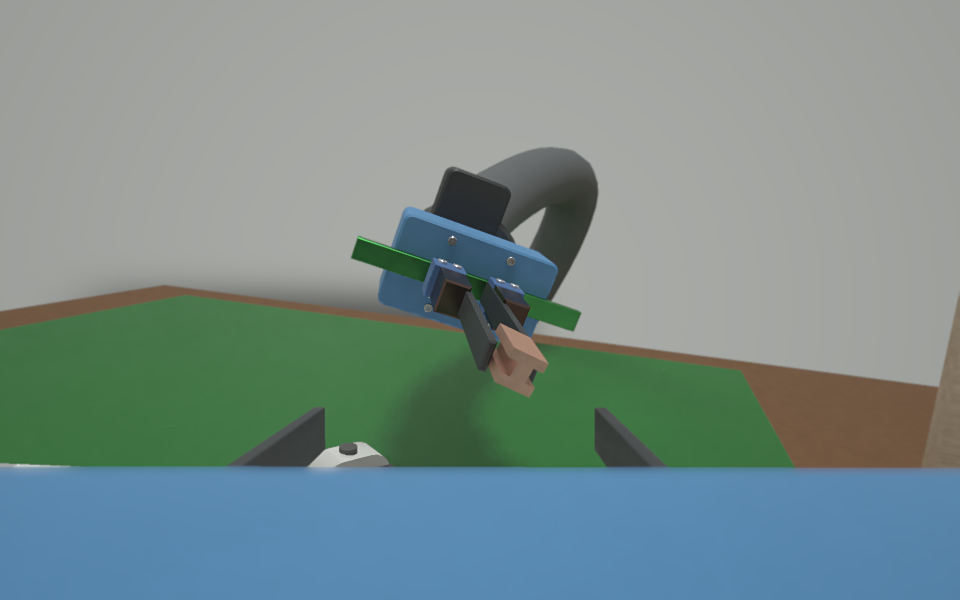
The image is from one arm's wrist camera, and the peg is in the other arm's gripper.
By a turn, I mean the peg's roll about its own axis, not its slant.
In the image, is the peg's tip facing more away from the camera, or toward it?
toward
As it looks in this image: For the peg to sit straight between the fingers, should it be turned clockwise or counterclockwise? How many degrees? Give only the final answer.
counterclockwise, 8 degrees
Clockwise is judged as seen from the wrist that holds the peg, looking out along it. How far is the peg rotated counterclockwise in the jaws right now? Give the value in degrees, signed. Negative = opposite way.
8
